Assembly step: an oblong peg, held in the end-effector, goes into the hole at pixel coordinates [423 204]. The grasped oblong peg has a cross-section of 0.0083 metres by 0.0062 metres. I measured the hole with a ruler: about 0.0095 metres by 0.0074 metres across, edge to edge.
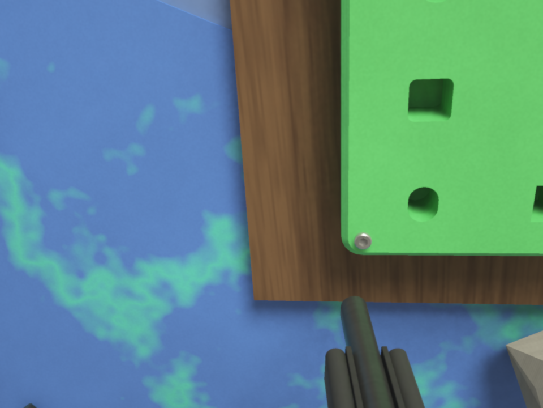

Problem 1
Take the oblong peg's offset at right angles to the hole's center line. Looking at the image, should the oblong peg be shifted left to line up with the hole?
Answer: No

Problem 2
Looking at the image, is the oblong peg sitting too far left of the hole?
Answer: Yes

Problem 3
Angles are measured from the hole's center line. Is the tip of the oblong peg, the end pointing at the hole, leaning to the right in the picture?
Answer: No

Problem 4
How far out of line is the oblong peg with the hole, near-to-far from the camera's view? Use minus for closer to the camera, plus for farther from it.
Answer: +16.9 mm

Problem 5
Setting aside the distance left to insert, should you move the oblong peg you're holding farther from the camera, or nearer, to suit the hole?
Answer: Nearer

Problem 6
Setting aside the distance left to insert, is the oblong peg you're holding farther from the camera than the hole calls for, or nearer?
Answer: Farther

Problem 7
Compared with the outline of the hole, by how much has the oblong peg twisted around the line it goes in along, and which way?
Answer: Clockwise, 3°.

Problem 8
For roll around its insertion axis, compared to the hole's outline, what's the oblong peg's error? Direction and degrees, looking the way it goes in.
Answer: Clockwise 3°

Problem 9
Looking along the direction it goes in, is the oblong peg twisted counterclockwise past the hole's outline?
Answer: No.
